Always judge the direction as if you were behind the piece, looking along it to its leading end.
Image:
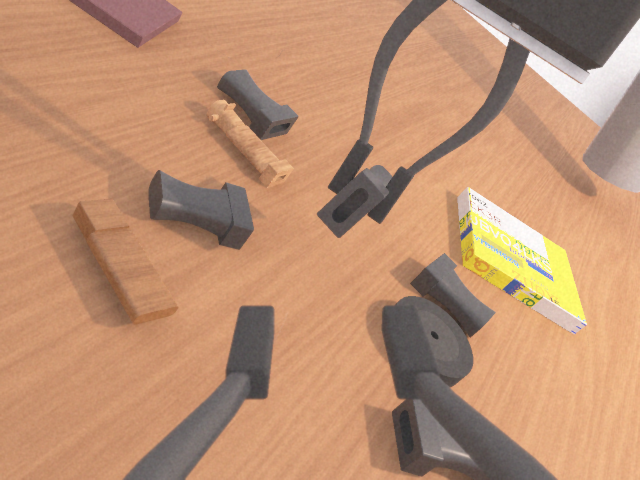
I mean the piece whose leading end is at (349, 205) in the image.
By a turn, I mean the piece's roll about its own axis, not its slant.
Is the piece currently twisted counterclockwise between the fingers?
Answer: yes
